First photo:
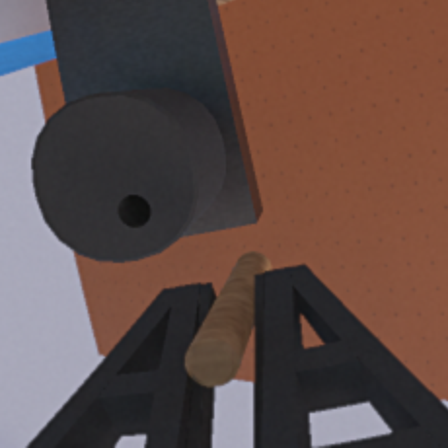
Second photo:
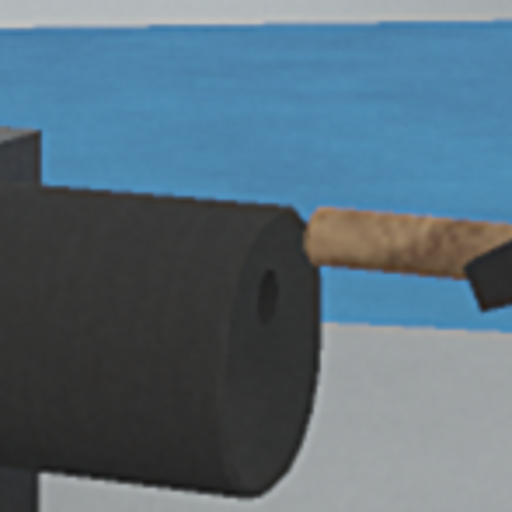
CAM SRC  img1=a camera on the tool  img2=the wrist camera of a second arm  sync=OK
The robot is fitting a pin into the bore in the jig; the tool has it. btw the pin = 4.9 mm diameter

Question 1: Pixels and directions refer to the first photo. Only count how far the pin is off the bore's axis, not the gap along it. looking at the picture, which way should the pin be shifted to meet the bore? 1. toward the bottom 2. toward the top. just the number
2

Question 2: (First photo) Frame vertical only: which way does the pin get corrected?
Toward the top
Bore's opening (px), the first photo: (134, 211)
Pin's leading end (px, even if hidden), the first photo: (253, 267)
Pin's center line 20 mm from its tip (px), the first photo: (235, 310)
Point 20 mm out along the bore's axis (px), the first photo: (94, 237)
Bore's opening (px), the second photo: (267, 298)
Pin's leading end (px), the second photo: (312, 235)
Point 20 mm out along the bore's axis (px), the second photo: (482, 319)
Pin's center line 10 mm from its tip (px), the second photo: (429, 246)
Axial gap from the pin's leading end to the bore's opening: 10.4 mm
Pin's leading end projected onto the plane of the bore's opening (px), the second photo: (196, 225)
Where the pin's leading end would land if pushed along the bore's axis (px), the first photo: (260, 250)
